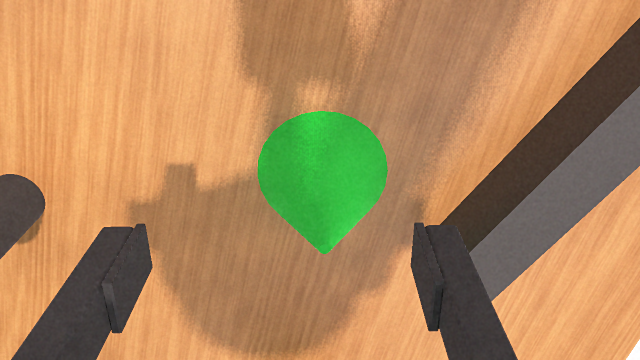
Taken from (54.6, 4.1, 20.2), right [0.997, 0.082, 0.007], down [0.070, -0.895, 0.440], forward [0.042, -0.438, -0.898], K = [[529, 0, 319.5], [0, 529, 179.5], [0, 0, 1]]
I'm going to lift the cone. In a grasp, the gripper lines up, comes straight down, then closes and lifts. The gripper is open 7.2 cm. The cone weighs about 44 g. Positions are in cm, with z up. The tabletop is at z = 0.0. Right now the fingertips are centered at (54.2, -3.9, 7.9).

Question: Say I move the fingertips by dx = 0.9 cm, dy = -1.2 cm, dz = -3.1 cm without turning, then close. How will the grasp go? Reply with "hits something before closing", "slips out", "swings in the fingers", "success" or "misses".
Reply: success

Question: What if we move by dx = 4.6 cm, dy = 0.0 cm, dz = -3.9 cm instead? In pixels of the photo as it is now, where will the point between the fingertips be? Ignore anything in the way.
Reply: (420, 190)
